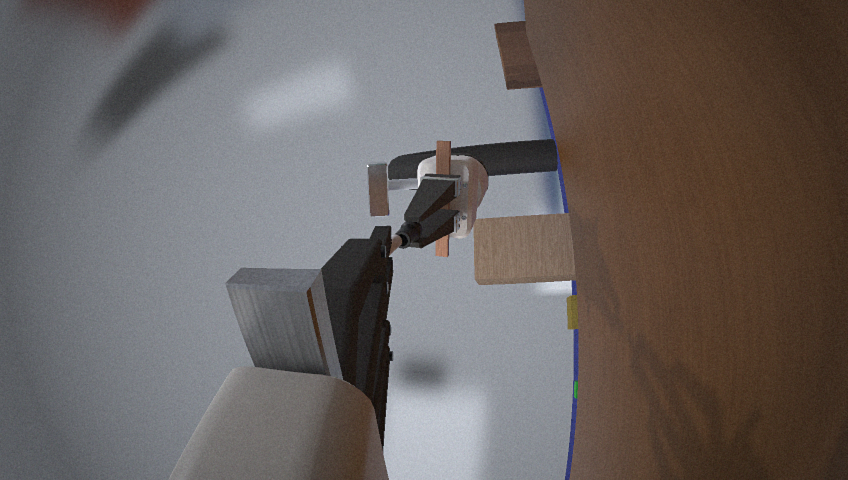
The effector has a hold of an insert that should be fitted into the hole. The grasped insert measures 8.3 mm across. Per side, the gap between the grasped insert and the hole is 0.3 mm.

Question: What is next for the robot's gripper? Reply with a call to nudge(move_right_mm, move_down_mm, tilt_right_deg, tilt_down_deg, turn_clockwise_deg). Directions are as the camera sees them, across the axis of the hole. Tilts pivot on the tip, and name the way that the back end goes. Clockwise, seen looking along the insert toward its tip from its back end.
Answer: nudge(-1.1, 4.7, -1, 3, 0)
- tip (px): (395, 240)
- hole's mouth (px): (401, 240)
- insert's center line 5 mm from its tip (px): (392, 243)
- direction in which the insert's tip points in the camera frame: [0.27, -0.30, 0.92]
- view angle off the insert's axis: 27°
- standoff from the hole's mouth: 14 mm
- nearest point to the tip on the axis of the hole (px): (394, 247)
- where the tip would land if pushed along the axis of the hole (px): (403, 233)
